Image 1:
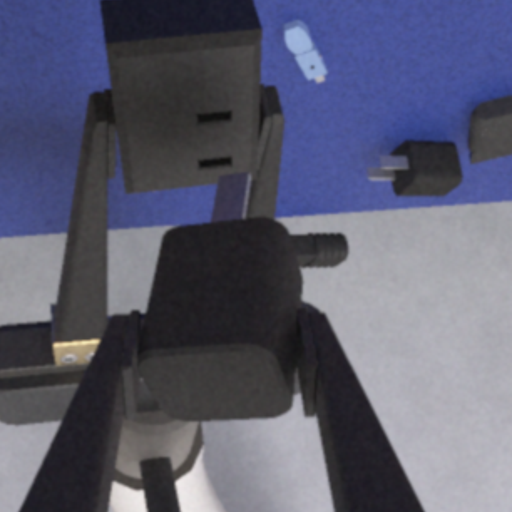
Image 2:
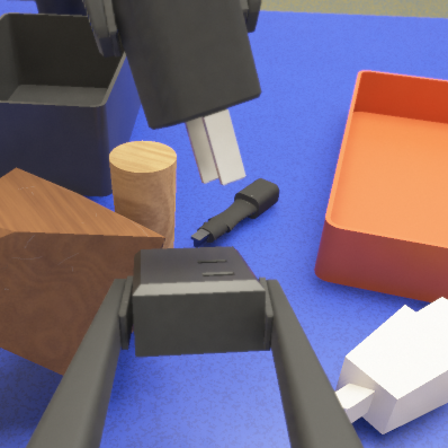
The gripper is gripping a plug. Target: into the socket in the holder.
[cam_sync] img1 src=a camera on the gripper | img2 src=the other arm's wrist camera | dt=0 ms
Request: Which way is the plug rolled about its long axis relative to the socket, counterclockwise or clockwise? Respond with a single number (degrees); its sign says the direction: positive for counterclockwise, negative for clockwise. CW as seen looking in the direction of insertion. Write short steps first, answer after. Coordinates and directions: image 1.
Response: Across its tip, its midline runs from (228, 200) to (257, 196)
Matched to the socket, that would run from (227, 197) to (258, 199)
So it's rolled about 16° counterclockwise
=> 16
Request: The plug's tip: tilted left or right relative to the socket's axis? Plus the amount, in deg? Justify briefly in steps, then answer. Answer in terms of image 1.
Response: Tip at (243, 198)
30 mm back along its center line: (225, 313)
If it were straight, that would be at (271, 312)
The difference has a component of 44.2 px left
At about 5.43 px/mm, that's 44.2 / 5.43 = 8.1 mm
Its tail end leans asin(8.1 / 30) = 16° that way, so its tip points right
=> 16 degrees right
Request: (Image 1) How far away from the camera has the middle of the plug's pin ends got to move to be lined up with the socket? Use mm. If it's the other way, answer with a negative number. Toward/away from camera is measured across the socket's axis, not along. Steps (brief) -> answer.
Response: Image 1: tip at (243, 198), socket at (214, 141)
Image 2: tip at (223, 181), socket at (215, 267)
Let g be the gap along the axis, d the offset away from image 1's camera, and s the offset to the right in image 1
s ≈ 3.0 mm
In image 1 it looks 12.3 mm out along the axis: 0.66 g + 0.76 d - 0.01 s = 12.3
In image 2 it looks 21.5 mm out along the axis: 0.97 g - 0.25 d + 0.08 s = 21.5
Solving: g = 21.3 mm, d = -2.3 mm
=> 2.3
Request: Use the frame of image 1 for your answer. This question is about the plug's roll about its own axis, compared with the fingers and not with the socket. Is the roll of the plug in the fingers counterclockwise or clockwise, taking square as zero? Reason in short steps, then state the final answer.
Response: Across its tip, its midline runs from (228, 200) to (257, 196)
Square in the fingers, that would run from (227, 197) to (258, 199)
So it's rolled about 16° counterclockwise
=> counterclockwise
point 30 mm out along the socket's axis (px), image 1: (237, 239)
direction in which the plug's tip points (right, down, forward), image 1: [0.11, -0.82, 0.57]
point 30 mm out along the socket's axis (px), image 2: (214, 146)
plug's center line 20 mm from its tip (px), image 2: (200, 99)
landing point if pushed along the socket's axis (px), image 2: (223, 264)
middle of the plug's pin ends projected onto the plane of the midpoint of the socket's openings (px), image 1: (226, 130)
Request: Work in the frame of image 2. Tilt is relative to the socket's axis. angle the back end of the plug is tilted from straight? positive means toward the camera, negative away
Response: +2°
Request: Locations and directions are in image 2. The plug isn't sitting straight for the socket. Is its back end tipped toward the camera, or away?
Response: Toward
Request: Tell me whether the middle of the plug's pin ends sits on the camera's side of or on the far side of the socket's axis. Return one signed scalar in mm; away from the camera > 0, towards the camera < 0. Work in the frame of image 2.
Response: 3.1
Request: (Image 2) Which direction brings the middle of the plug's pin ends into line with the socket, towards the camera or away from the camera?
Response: towards
